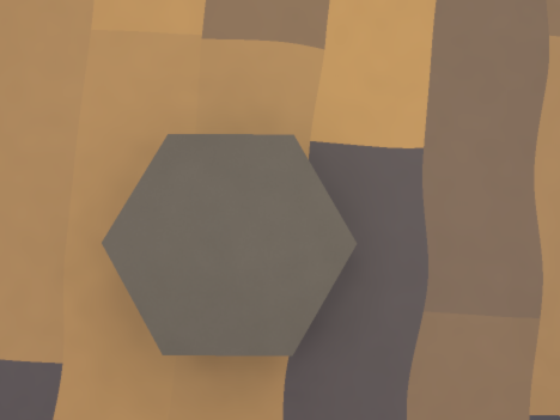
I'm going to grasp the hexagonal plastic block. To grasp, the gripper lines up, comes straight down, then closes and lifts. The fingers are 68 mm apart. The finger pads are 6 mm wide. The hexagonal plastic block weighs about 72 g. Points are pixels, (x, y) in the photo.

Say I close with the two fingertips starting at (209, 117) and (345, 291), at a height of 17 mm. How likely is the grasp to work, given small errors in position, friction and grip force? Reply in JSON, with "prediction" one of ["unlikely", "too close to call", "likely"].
{"prediction": "too close to call"}
